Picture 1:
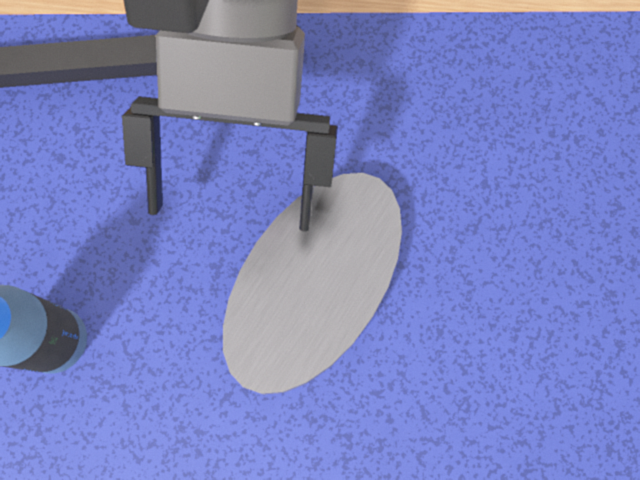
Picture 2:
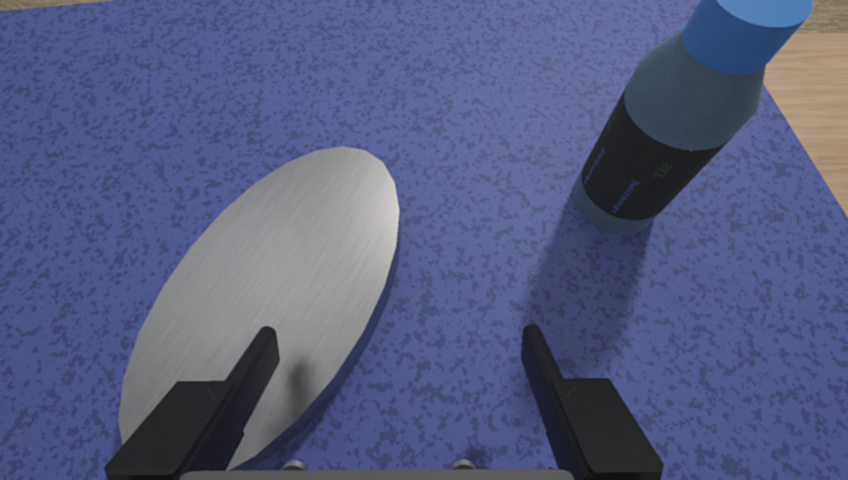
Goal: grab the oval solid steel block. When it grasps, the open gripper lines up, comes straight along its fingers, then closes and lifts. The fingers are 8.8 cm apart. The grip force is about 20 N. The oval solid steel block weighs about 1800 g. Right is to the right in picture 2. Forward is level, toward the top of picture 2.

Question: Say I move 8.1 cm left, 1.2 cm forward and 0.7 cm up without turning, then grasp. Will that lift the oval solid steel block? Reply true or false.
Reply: false

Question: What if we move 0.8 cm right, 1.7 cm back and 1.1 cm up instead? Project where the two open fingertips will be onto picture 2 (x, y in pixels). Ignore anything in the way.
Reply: (285, 389) and (556, 387)

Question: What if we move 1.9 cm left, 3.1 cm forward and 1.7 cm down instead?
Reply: (256, 282) and (462, 280)

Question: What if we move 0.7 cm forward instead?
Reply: (281, 327) and (519, 325)

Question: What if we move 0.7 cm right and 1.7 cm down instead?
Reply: (310, 354) and (532, 353)

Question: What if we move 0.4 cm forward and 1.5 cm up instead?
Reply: (267, 323) and (528, 321)
